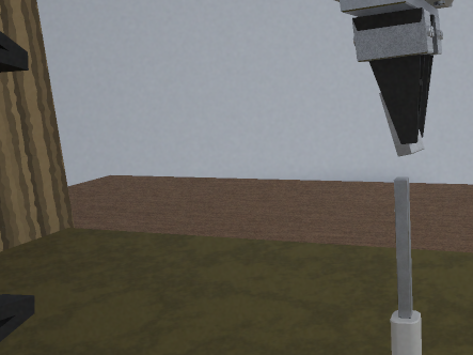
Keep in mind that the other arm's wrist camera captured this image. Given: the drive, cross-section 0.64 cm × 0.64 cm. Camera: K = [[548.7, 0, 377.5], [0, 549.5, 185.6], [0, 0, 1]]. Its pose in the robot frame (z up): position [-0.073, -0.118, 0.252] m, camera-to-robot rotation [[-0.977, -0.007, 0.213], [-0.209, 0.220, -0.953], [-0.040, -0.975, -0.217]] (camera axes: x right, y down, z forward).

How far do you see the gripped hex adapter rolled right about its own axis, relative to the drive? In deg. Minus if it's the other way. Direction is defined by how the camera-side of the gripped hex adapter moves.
-18
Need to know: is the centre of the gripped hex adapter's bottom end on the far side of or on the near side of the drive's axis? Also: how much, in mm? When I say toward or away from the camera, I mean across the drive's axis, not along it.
Can't tell exactly from this view: probably between 6.0 mm to the near side and 5.0 mm to the far side. I'd look again from closer, or from another side.
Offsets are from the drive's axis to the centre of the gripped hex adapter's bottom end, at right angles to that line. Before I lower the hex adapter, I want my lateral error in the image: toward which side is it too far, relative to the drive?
The right.
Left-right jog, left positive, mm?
4.7 mm
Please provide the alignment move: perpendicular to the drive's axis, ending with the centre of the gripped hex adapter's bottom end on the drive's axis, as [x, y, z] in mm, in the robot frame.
[5.1, -2.1, 0.0]
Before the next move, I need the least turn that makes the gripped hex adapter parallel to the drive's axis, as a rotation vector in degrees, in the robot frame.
[2, -14, 0]
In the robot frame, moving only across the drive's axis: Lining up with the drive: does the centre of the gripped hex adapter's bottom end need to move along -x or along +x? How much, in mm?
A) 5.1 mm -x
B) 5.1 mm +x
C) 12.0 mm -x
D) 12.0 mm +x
B
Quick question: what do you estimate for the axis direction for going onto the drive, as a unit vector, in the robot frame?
[0.00, 0.00, -1.00]
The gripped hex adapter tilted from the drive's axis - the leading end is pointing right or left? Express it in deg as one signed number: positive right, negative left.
15
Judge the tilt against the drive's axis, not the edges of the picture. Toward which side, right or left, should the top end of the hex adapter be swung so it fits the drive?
right
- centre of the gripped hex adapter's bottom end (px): [410, 151]
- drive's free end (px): [401, 177]
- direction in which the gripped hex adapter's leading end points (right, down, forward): [0.29, 0.94, 0.20]
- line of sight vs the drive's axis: 78 degrees
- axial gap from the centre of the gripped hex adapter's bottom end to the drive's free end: 12.6 mm
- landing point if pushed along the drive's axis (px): [411, 178]
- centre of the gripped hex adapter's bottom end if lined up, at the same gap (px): [400, 151]
